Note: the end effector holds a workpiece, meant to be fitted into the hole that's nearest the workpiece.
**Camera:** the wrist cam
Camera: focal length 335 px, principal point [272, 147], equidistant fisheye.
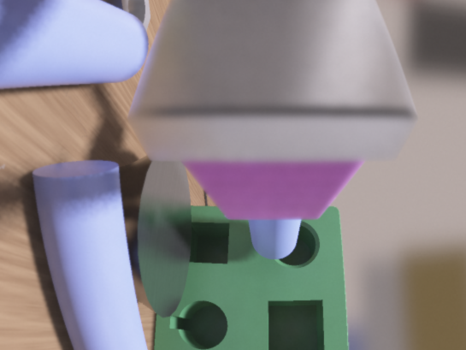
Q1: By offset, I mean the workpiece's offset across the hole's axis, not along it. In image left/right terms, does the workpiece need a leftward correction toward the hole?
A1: No
